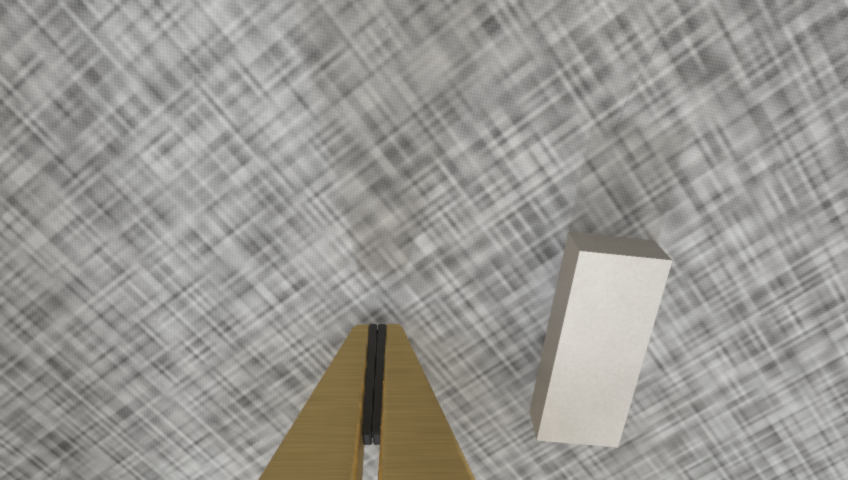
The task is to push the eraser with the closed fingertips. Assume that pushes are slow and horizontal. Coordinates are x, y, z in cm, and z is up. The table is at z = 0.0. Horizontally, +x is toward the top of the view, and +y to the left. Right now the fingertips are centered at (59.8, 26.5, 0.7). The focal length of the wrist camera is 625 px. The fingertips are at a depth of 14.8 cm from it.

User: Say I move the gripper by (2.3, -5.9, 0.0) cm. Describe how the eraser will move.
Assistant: It slides, and turns clockwise by about 35° (seen from above).

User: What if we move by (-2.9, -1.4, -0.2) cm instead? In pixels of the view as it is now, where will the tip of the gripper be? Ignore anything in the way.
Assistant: (437, 422)
